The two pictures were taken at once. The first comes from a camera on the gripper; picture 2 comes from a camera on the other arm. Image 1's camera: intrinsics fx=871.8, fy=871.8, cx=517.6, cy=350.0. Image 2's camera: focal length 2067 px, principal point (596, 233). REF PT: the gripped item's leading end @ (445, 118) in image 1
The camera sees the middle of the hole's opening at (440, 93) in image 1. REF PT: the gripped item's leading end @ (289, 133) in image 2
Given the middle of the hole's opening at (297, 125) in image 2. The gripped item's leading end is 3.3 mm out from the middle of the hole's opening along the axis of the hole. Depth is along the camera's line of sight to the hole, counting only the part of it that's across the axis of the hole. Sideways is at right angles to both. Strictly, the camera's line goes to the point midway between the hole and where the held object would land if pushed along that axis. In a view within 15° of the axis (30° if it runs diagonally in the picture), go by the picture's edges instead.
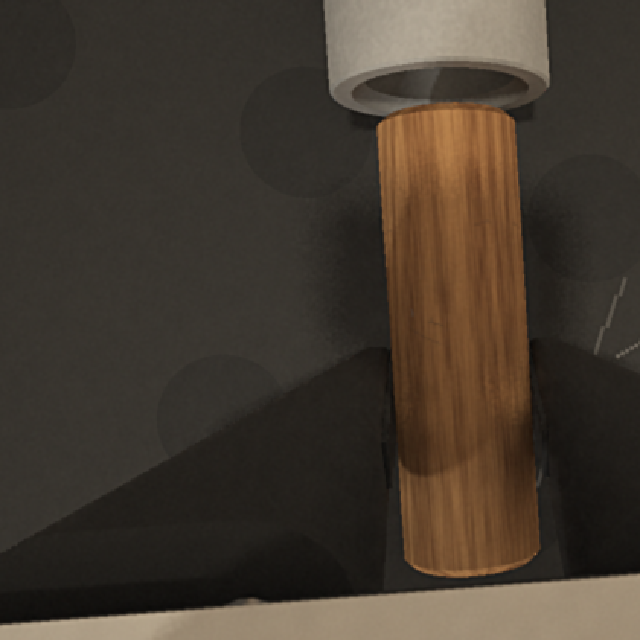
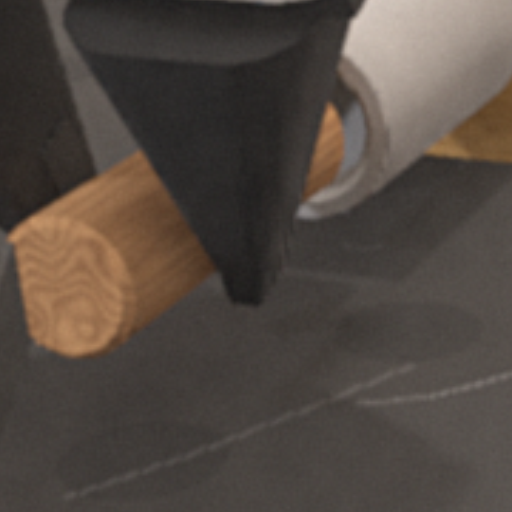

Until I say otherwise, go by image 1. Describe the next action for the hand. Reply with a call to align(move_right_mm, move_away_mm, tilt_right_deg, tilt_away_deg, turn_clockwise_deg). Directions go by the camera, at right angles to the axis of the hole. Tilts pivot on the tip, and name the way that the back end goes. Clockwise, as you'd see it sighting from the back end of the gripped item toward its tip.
align(-0.4, -0.1, 0, 0, 0)
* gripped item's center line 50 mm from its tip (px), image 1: (468, 489)
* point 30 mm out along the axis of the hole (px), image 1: (454, 317)
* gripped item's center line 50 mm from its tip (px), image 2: (104, 262)
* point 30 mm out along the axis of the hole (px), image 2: (195, 196)
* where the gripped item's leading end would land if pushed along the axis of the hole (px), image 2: (299, 126)
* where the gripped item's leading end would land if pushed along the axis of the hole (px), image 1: (444, 93)
